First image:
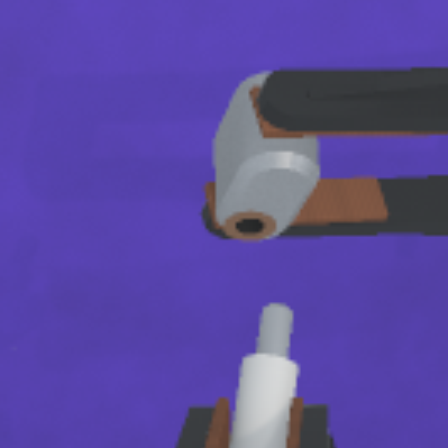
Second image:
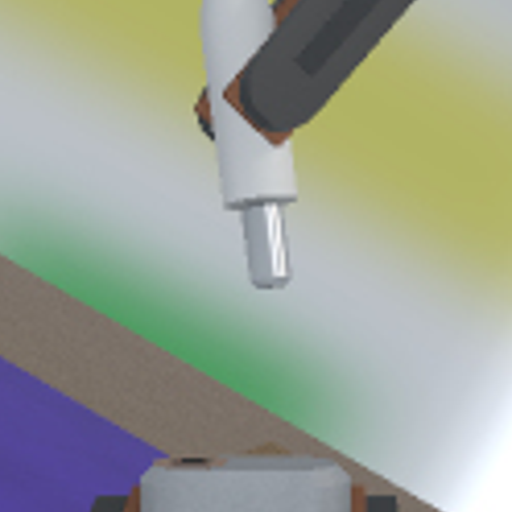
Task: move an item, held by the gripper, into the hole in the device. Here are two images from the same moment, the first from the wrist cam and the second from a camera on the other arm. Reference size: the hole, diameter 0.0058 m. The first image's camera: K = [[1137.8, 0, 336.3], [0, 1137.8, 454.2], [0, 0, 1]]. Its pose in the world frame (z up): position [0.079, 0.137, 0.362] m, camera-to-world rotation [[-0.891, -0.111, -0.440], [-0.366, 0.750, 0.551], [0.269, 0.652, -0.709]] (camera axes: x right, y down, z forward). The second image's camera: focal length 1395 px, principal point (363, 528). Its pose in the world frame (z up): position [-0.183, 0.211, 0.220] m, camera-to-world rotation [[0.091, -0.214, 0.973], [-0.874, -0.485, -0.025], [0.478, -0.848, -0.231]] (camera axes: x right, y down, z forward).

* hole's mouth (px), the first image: (250, 226)
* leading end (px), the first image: (278, 307)
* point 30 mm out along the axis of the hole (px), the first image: (255, 366)
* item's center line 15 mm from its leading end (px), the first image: (267, 386)
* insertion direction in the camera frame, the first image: [-0.06, -0.93, 0.36]
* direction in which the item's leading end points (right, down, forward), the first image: [0.12, -0.95, 0.29]
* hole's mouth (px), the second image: (191, 462)
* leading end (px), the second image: (271, 286)
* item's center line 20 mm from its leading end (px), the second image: (251, 133)
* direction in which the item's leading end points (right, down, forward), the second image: [0.13, 0.99, 0.07]
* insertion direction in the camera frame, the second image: [0.00, 0.98, 0.21]
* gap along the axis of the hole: 23.7 mm
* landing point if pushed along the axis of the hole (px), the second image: (274, 463)
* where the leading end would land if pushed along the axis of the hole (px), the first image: (273, 194)

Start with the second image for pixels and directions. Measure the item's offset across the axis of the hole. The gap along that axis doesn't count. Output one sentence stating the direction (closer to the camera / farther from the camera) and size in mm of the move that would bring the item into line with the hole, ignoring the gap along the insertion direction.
Move it 1.9 mm farther from the camera.

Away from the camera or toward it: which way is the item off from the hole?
toward

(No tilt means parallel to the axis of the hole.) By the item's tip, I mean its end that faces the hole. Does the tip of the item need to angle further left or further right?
Further left

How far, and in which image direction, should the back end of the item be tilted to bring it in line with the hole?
6° to the right

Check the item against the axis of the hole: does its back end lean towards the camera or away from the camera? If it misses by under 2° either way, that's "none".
away

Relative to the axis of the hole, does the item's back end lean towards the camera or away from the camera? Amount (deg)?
9° away
